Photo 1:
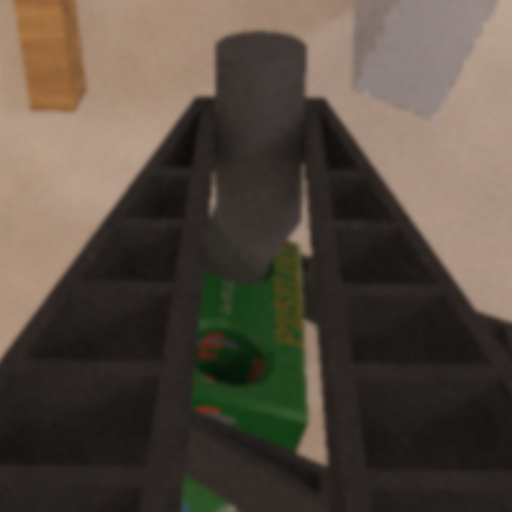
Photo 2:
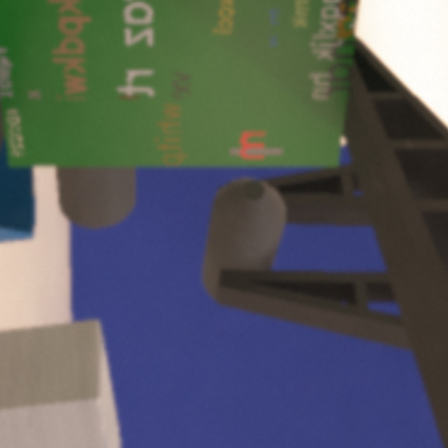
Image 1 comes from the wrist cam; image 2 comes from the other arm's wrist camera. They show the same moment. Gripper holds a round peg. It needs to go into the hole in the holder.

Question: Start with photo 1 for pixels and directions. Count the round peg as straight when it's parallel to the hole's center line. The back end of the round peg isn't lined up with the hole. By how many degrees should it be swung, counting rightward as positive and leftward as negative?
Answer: +16°
